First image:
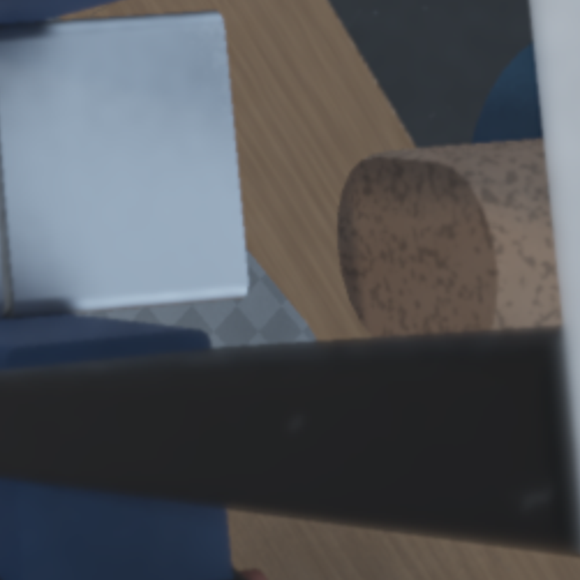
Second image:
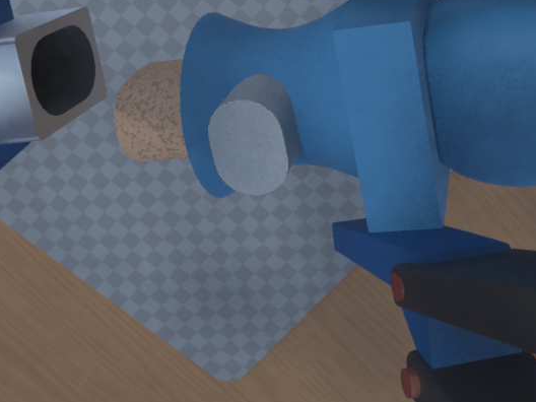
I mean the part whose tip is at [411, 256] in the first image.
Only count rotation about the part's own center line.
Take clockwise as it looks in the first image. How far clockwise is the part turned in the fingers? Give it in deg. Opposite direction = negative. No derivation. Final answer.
+20.4
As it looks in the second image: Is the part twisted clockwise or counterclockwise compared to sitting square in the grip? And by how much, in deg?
20.4° counterclockwise
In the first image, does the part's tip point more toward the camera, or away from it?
toward
